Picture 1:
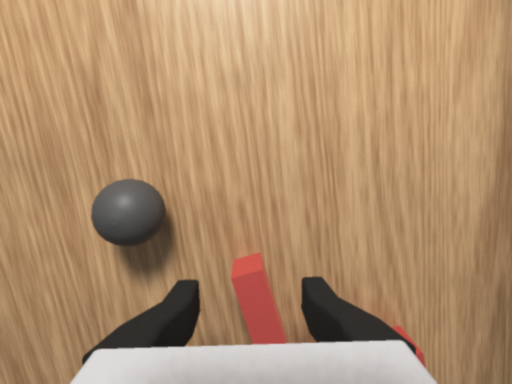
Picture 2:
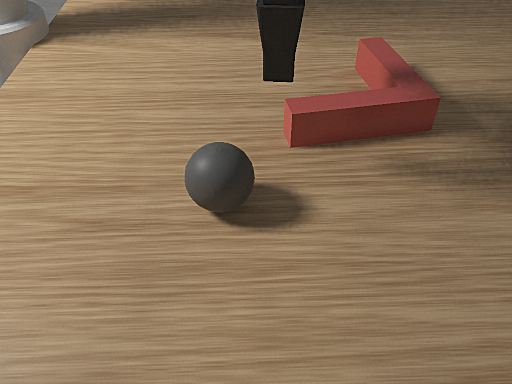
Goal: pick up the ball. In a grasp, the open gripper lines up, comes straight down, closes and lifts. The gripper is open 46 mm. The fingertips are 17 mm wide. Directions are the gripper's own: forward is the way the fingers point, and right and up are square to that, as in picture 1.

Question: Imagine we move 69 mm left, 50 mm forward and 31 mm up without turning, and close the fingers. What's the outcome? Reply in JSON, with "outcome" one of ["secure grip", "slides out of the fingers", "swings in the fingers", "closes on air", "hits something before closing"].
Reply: {"outcome": "secure grip"}

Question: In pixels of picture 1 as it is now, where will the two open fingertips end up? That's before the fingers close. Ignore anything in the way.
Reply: (97, 207) and (173, 206)

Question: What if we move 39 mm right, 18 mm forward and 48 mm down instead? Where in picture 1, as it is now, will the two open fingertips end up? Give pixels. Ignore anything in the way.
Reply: (280, 356) and (363, 354)

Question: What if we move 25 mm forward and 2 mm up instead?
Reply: (207, 267) and (292, 265)

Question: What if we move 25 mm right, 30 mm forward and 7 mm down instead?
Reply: (254, 278) and (334, 276)

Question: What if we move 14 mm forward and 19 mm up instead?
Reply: (203, 245) and (296, 243)

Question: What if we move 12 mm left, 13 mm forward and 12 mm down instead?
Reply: (182, 305) and (273, 302)
